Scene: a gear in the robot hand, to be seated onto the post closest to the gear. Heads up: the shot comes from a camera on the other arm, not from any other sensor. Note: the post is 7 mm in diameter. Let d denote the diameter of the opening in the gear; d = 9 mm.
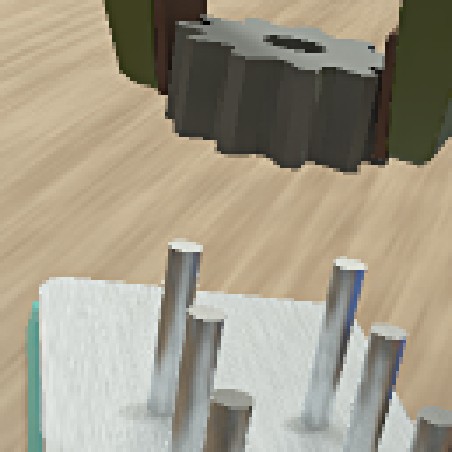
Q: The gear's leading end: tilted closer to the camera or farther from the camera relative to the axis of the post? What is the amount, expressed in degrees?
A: 0°
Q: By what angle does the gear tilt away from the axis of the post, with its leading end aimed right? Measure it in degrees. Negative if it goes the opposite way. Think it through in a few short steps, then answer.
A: Leading end at (277, 136)
10 mm back along its center line: (291, 61)
If it were straight, that would be at (291, 61)
The difference has a component of 0.1 px right
At about 7.3 px/mm, that's 0.1 / 7.3 = 0.0 mm
Its rear end leans asin(0.0 / 10) = 0° that way
Answer: 0
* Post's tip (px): (232, 398)
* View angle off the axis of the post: 65°
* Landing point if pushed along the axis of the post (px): (231, 395)
